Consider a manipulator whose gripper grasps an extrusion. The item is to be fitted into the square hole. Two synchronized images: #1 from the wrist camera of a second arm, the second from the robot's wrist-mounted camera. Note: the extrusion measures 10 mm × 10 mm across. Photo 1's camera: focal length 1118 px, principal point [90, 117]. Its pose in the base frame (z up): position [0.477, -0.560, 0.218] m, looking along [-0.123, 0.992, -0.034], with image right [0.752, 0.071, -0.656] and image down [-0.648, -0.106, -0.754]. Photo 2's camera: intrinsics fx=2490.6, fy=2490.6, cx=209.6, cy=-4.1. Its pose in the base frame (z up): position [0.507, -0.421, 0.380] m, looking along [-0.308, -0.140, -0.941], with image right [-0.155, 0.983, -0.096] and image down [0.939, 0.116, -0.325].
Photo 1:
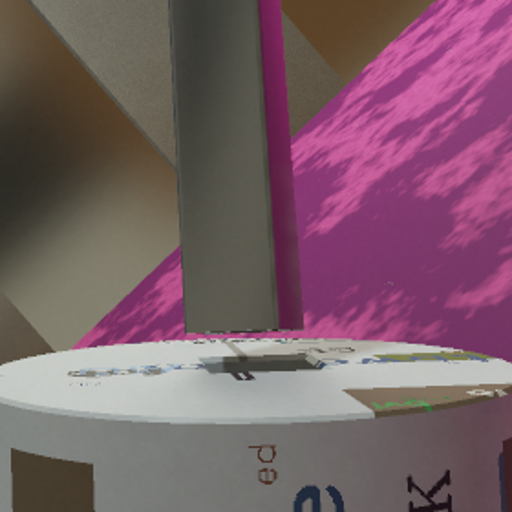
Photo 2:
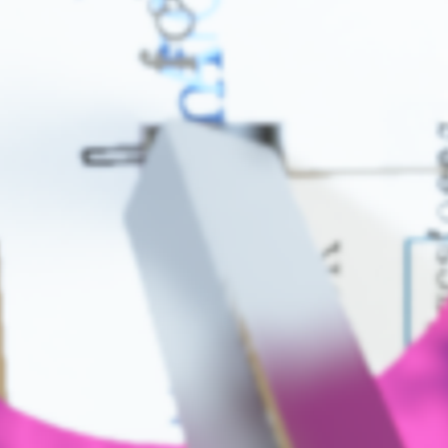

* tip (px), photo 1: [245, 331]
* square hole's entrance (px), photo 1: [262, 363]
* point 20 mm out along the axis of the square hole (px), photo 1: [253, 167]
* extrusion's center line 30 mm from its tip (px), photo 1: [228, 47]
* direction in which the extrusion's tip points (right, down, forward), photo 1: [0.03, 0.98, -0.22]
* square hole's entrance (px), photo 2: [214, 188]
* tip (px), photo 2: [199, 186]
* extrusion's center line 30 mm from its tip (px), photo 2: [262, 364]
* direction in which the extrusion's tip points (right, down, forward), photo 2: [-0.15, -0.34, 0.93]
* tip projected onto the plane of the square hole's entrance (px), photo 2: [198, 169]
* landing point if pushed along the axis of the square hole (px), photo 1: [247, 365]
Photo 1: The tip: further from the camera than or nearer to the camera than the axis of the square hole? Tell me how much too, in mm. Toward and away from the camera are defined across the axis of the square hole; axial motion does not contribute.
nearer, 1.4 mm
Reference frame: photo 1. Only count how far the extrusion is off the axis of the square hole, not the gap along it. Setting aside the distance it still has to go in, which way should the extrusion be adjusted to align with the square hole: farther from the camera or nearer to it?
Farther
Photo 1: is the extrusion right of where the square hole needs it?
no
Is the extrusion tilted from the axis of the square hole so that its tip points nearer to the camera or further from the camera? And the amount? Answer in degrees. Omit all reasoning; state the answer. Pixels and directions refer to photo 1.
nearer, 8°
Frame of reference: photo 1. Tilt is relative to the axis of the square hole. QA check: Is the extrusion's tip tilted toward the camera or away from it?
The tip is tilted 8° toward the camera.
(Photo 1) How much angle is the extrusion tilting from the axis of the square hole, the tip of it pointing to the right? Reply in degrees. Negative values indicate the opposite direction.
1
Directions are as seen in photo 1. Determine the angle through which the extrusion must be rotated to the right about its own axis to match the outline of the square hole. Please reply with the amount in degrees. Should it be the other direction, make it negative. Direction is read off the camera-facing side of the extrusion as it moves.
25
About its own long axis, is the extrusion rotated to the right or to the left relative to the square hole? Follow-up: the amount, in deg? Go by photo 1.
left, 25°
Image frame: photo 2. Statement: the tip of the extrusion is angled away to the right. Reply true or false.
false
